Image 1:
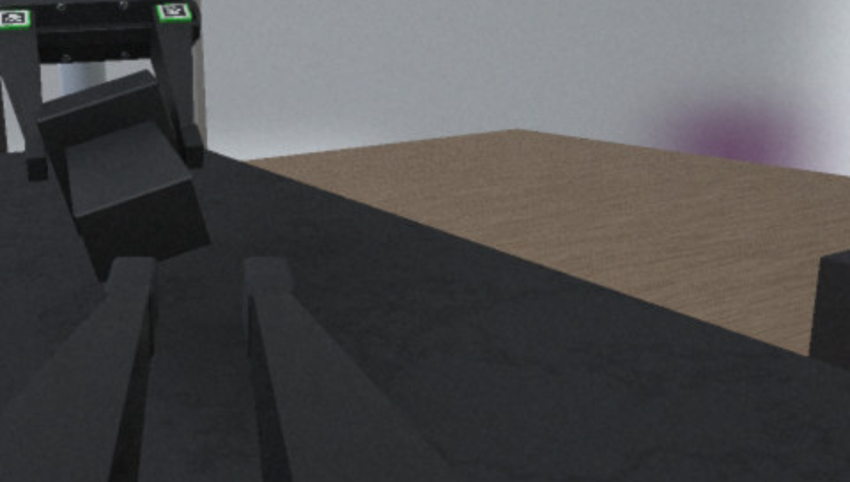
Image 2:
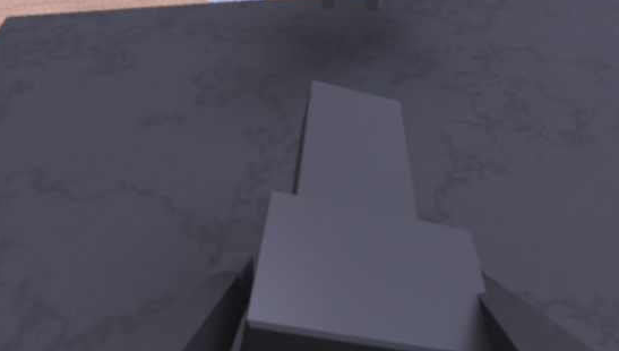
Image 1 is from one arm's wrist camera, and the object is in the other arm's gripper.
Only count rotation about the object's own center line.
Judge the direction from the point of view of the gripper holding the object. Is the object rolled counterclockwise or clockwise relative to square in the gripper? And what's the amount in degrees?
14.8 degrees clockwise
